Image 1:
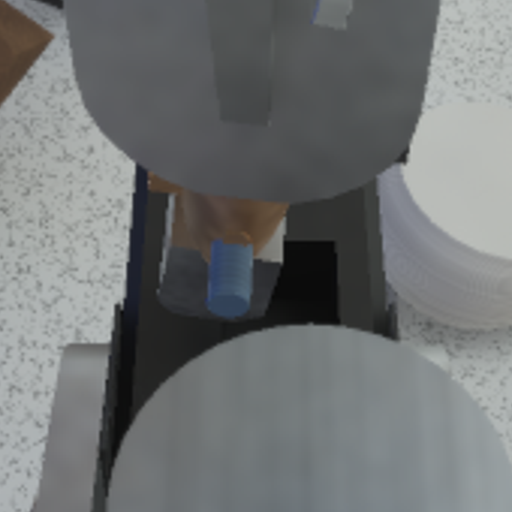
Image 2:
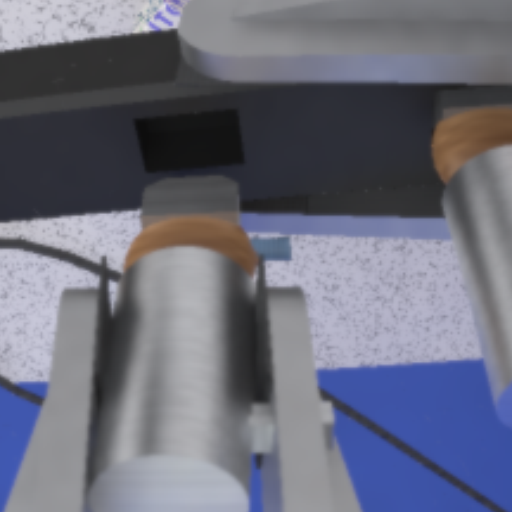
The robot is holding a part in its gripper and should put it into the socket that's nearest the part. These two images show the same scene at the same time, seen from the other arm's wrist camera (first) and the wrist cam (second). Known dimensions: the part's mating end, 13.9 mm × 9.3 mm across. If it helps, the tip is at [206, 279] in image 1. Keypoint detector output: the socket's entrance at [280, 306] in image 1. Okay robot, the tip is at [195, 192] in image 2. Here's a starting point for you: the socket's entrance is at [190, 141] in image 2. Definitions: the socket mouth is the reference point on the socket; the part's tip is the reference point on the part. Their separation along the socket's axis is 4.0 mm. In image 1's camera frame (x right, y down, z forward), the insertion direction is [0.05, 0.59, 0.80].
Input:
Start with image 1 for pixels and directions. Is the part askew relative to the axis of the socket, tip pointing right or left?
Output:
Left
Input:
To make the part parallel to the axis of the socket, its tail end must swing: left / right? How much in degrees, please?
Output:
Left, 11°
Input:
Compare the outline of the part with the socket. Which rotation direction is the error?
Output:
Clockwise
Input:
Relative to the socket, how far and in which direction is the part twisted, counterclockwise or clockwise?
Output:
It's twisted 2° clockwise.
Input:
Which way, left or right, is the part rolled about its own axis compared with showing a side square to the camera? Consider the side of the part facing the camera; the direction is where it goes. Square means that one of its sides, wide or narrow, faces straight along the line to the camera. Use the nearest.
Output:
Right
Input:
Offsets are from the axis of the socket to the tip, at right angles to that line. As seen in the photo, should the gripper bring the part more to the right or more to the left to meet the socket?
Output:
It should bring it more to the right.
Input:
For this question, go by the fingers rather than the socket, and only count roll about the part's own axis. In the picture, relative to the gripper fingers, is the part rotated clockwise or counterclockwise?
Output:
It's rotated counterclockwise.
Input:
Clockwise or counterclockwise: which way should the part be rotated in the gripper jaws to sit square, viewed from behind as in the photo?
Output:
Clockwise
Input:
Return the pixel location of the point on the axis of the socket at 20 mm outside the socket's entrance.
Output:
[284, 165]
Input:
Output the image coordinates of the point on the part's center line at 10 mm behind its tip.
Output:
[225, 211]
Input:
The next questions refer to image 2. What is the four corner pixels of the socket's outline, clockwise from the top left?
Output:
[133, 119], [237, 108], [245, 164], [145, 173]
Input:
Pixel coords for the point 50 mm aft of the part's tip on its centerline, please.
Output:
[175, 431]
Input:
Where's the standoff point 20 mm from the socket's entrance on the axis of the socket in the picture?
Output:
[188, 236]
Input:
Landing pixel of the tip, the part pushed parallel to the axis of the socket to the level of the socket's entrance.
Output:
[195, 174]
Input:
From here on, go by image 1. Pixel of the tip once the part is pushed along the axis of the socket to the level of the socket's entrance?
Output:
[207, 304]
